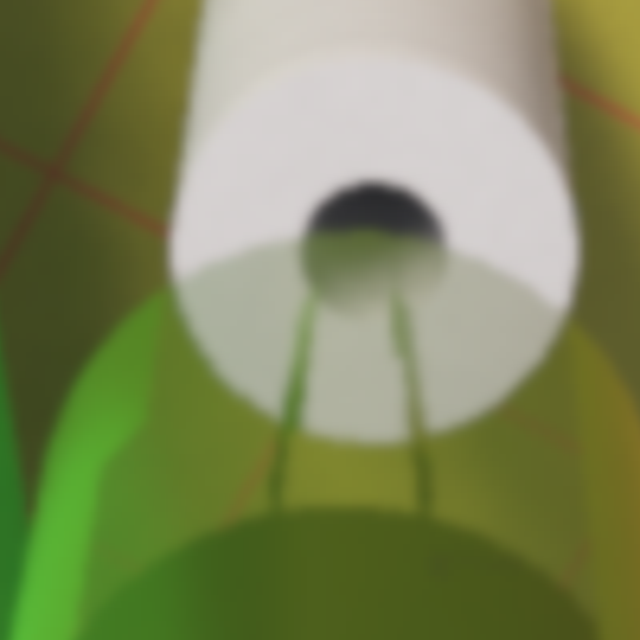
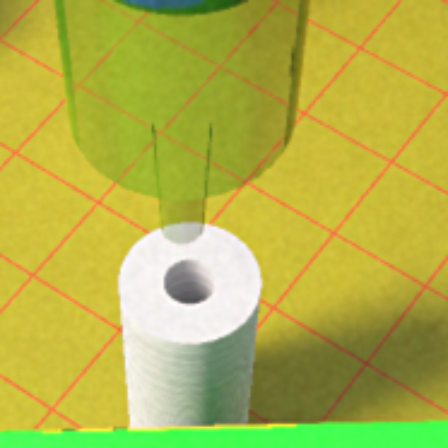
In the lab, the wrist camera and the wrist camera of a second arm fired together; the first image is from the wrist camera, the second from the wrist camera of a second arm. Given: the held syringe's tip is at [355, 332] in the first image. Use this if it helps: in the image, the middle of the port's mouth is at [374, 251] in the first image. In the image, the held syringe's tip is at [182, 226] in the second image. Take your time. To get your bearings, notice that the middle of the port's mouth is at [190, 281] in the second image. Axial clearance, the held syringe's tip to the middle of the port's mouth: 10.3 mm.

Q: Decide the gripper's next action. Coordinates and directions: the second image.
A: Move the held syringe 0.8 mm to the right and 0.5 mm further from the camera. Then guide it straight in.
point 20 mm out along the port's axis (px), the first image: [371, 460]
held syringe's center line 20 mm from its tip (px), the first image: [349, 567]
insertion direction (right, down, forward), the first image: [0.01, -0.19, 0.98]
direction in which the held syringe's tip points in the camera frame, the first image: [0.01, -0.19, 0.98]
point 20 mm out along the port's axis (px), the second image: [191, 156]
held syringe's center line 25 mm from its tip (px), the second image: [182, 35]
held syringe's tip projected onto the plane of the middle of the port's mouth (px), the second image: [182, 286]
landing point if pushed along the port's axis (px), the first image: [357, 232]
